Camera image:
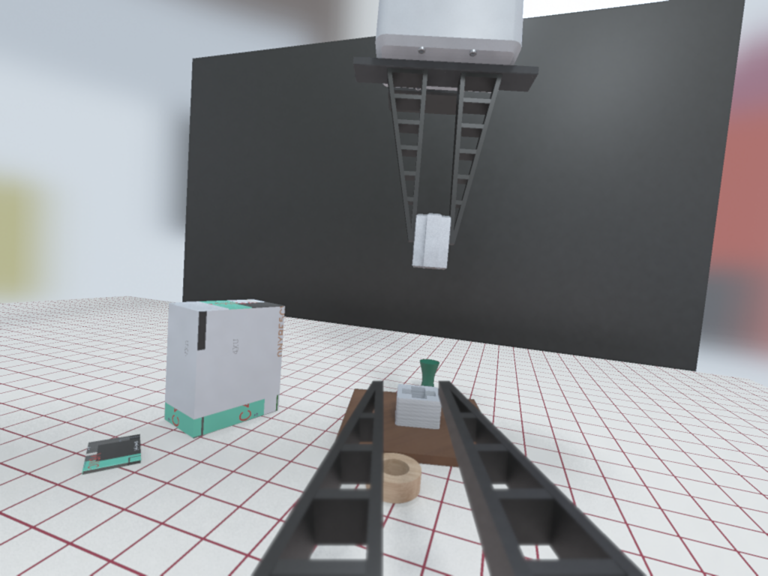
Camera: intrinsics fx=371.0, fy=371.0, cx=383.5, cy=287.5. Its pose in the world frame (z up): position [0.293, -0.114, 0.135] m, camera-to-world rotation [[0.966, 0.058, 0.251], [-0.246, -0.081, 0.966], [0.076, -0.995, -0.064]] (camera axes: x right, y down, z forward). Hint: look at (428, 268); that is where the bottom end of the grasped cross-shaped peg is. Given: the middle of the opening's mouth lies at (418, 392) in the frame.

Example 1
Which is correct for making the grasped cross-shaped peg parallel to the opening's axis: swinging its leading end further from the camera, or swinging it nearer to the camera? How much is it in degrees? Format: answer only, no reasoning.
0 degrees
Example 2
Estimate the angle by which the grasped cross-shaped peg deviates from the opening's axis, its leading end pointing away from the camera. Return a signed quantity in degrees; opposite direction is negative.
0
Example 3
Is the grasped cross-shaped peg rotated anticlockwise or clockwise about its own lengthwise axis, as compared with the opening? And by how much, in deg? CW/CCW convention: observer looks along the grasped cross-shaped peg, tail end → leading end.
0 degrees
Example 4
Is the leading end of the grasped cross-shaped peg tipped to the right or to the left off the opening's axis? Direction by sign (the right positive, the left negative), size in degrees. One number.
0
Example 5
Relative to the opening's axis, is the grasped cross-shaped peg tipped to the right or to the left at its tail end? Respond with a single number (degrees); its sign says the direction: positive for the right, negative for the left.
0
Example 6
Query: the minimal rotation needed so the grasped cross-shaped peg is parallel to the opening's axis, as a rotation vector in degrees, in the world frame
[0, 0, 0]
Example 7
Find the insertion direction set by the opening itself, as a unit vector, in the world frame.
[0.00, 0.00, -1.00]
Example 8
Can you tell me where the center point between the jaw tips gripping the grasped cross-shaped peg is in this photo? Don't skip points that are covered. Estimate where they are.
(431, 242)
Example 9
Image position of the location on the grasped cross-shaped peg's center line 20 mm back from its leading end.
(431, 239)
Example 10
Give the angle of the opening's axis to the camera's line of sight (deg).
71
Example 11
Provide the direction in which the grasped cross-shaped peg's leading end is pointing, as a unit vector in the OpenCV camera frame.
[-0.07, 0.99, 0.07]
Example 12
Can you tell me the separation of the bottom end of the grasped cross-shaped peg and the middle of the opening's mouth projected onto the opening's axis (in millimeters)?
88.2
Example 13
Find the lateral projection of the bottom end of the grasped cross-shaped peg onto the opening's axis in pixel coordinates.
(429, 268)
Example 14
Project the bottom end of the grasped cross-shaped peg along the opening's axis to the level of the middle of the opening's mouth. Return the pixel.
(418, 392)
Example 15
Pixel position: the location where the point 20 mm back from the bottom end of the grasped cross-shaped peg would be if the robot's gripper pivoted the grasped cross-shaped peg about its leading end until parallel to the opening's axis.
(431, 239)
